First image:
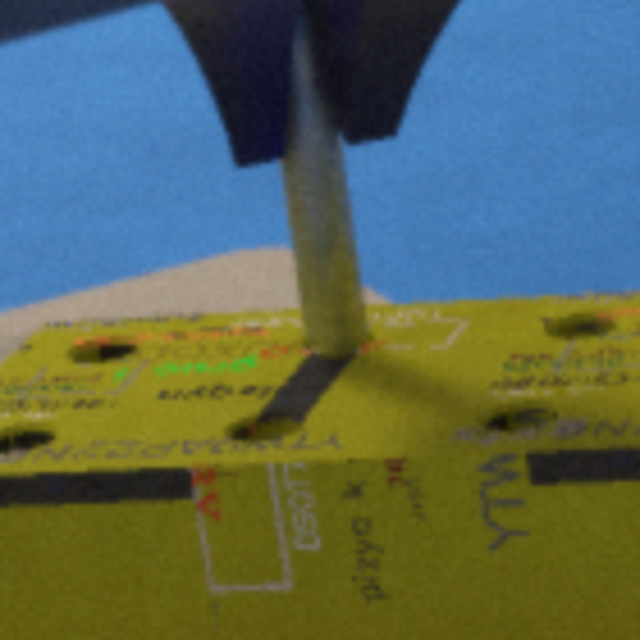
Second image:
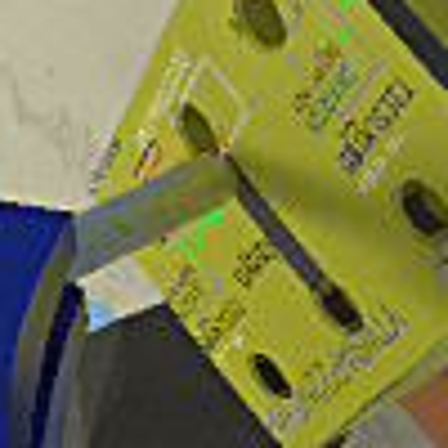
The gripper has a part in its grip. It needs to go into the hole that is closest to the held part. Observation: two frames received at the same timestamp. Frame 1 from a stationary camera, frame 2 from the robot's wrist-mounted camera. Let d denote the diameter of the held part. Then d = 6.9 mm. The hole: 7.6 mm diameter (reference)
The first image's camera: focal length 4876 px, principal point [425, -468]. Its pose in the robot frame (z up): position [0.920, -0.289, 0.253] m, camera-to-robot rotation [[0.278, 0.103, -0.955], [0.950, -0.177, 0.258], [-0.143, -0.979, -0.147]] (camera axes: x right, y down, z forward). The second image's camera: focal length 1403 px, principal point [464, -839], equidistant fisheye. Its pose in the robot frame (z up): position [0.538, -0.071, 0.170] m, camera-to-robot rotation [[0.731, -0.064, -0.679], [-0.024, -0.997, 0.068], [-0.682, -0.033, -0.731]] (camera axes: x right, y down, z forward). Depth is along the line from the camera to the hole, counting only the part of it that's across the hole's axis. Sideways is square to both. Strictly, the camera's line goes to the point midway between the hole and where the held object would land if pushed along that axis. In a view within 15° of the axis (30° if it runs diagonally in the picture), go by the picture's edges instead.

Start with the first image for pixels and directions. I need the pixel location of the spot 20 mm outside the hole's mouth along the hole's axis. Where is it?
[314, 164]
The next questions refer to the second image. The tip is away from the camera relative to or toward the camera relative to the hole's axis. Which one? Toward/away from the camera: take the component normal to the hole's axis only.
Toward
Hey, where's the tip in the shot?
[230, 169]
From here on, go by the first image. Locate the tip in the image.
[339, 356]
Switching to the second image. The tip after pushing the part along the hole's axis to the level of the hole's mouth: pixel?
[232, 168]
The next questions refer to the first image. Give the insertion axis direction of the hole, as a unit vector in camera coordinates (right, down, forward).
[0.14, 0.98, 0.15]
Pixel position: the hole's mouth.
[341, 337]
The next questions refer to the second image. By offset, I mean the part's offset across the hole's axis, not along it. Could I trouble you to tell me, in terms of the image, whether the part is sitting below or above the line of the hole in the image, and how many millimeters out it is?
Below, 5.9 mm
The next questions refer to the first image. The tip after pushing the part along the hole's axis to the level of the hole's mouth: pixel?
[340, 357]
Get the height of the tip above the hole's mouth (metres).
0.0002
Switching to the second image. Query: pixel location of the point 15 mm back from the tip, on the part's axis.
[131, 220]
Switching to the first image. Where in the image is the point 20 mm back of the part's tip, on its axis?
[315, 183]
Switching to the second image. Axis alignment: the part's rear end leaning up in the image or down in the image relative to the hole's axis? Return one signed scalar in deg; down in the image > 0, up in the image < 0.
2
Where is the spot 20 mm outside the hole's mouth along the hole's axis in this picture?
[55, 190]
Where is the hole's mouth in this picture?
[195, 132]
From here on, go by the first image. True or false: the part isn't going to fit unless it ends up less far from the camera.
False
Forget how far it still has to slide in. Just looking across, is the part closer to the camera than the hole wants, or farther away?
closer
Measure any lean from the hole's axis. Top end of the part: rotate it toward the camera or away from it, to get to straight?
Away
